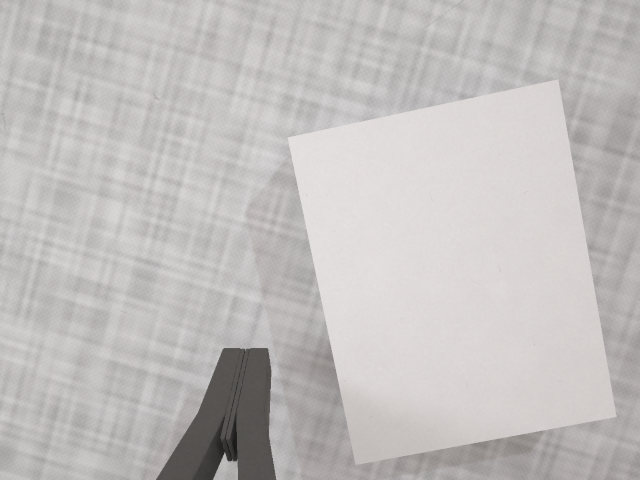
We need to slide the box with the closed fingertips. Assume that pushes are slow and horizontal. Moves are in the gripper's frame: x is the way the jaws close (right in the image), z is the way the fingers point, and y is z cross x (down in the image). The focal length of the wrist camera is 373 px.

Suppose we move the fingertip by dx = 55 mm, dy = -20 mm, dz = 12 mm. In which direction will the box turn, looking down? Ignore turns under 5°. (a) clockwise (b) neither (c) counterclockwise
b

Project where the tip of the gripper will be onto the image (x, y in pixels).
(406, 291)

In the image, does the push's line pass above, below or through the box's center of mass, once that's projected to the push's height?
Through it
